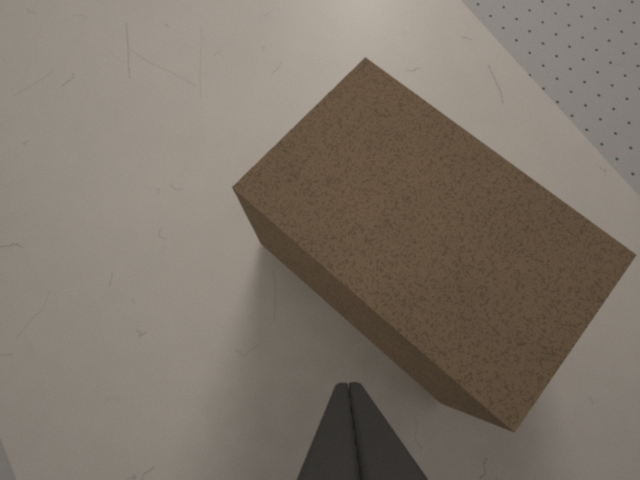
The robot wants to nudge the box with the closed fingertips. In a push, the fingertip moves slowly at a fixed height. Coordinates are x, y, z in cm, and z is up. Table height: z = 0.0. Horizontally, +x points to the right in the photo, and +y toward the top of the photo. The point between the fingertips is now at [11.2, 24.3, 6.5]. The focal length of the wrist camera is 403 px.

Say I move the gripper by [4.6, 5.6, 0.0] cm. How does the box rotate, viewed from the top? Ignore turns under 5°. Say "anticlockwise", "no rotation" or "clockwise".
anticlockwise

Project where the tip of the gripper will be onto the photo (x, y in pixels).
[468, 226]

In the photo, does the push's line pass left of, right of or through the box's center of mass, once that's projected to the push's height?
Right of it

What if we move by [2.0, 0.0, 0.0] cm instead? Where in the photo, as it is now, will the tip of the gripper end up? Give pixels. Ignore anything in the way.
[407, 386]

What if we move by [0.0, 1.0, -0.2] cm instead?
[347, 354]

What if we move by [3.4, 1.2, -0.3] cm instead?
[442, 350]

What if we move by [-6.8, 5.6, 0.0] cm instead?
[162, 227]

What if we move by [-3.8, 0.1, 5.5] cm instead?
[184, 402]

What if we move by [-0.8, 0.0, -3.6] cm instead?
[323, 378]

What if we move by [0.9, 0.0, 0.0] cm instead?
[374, 386]
